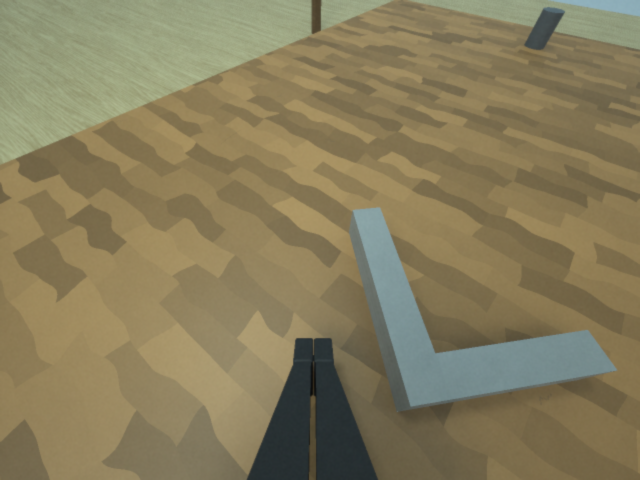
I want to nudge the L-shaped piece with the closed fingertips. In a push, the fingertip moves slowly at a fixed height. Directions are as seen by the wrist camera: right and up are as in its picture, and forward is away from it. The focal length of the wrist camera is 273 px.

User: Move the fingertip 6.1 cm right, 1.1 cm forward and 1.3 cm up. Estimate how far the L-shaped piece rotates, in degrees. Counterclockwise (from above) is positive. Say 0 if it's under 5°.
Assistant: 0

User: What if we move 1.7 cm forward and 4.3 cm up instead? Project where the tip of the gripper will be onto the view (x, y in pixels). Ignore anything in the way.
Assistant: (314, 256)
